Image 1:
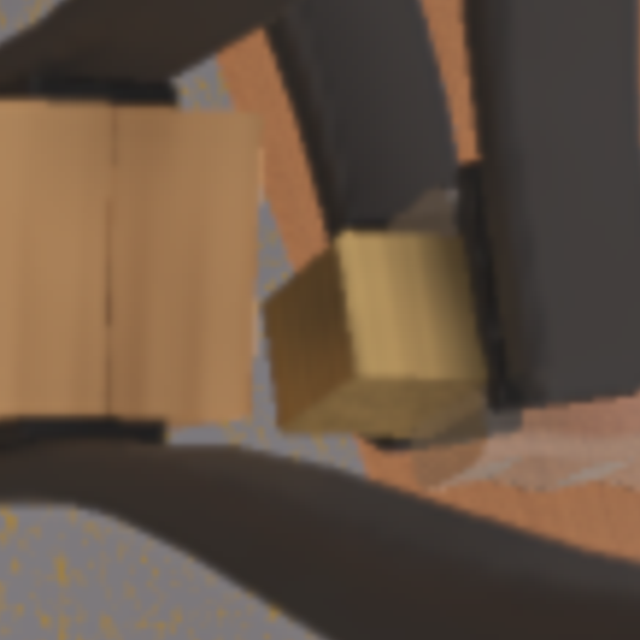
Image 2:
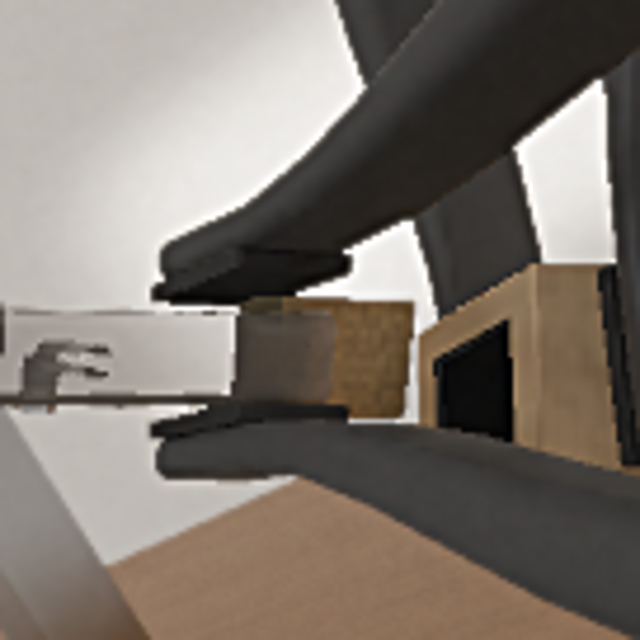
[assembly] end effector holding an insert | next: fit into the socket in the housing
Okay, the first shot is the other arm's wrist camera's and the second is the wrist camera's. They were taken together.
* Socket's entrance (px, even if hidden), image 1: (186, 288)
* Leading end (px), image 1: (306, 337)
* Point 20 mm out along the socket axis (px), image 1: (420, 295)
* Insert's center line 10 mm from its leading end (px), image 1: (427, 339)
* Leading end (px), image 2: (385, 357)
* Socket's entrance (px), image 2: (473, 410)
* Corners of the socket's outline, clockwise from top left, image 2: (436, 363), (506, 324), (513, 462), (442, 488)
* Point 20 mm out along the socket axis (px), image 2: (273, 410)
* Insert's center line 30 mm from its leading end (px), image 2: (87, 355)
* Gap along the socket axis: 7 mm
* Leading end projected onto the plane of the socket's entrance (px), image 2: (447, 358)
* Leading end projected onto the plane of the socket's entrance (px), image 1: (226, 335)
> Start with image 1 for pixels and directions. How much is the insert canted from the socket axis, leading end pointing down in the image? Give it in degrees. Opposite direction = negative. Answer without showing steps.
0
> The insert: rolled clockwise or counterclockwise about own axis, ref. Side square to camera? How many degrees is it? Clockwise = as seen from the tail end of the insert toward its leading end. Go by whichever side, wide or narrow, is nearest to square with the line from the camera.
Clockwise, 25°
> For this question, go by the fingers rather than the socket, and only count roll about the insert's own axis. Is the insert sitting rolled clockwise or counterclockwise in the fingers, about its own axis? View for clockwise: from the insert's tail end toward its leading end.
Clockwise
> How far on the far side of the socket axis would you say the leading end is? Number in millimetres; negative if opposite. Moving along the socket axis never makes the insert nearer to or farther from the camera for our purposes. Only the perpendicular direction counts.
-7
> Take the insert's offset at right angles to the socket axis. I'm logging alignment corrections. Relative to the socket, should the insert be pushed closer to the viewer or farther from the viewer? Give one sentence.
It should be pushed farther from the viewer.
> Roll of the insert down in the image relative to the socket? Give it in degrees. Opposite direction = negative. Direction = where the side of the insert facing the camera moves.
-18
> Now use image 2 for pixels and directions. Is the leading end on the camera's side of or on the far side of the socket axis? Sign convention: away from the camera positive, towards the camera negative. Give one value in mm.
6
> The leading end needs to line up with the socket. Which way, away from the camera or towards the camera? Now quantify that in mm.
Towards, 6 mm
